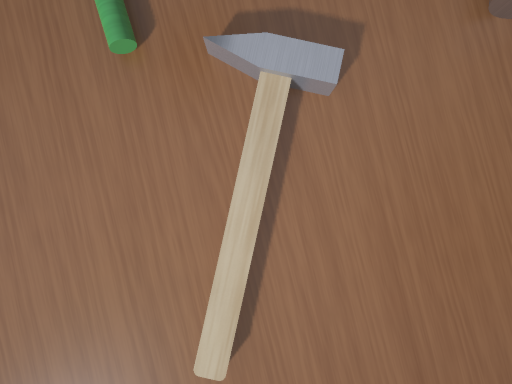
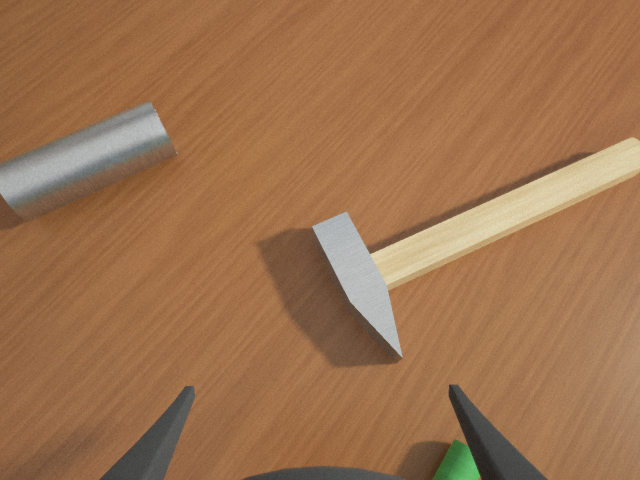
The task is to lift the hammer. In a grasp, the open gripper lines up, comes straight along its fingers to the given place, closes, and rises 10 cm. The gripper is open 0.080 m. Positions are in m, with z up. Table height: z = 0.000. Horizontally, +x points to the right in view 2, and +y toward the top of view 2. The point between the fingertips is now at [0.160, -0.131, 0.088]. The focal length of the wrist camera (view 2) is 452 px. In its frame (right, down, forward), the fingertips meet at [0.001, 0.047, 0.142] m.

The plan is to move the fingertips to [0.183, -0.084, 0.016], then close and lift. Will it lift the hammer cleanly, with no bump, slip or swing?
Yes.

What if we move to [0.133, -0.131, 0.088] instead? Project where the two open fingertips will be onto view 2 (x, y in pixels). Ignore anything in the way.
[109, 391] and [363, 389]

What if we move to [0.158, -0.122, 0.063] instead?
[209, 371] and [423, 370]

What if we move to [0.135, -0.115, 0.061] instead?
[152, 352] and [360, 350]

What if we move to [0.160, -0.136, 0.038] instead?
[224, 414] and [418, 413]

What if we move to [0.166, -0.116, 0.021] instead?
[248, 367] and [420, 366]

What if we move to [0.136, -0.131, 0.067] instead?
[141, 395] and [364, 394]

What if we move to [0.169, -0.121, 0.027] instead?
[252, 377] and [430, 376]
